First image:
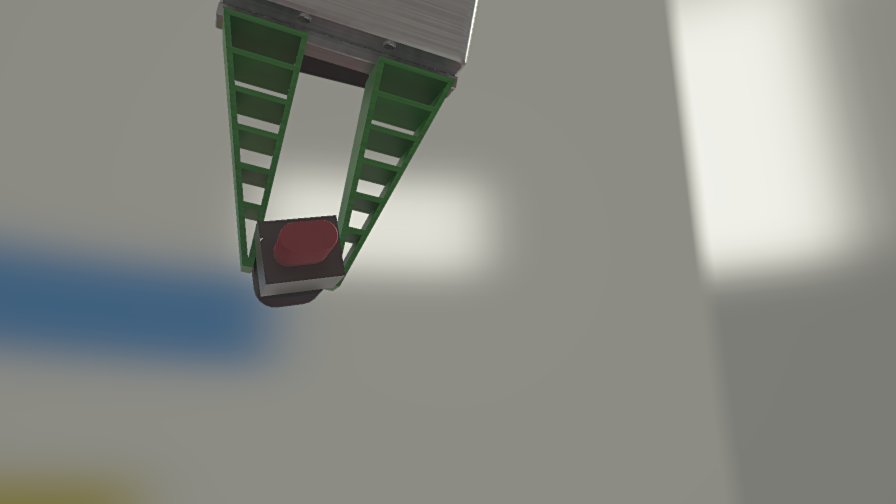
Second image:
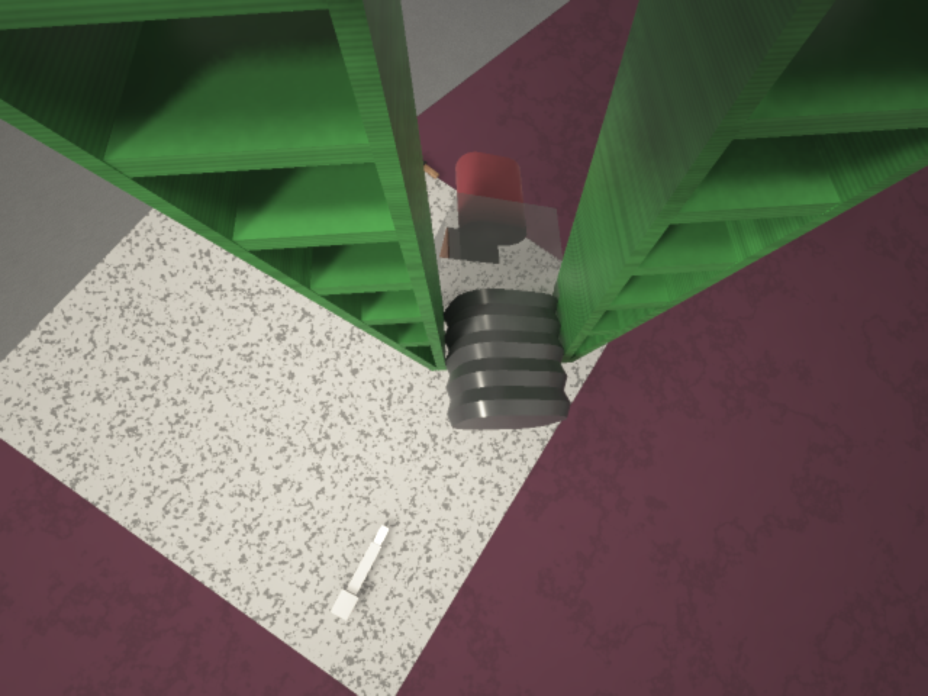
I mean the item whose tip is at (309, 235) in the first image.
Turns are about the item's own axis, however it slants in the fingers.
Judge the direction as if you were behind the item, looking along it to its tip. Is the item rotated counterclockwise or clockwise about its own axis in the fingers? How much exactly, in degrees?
Clockwise, 19 degrees
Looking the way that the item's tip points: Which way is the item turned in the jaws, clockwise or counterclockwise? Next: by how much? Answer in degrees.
Clockwise, 19 degrees
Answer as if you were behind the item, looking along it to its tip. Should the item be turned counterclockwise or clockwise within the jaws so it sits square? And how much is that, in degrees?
Counterclockwise, 19 degrees
